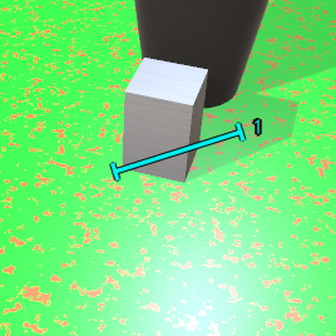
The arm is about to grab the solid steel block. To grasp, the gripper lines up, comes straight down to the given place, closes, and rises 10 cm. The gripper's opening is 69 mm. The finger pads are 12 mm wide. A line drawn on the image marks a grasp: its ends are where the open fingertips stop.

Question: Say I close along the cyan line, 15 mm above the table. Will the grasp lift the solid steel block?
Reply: No.
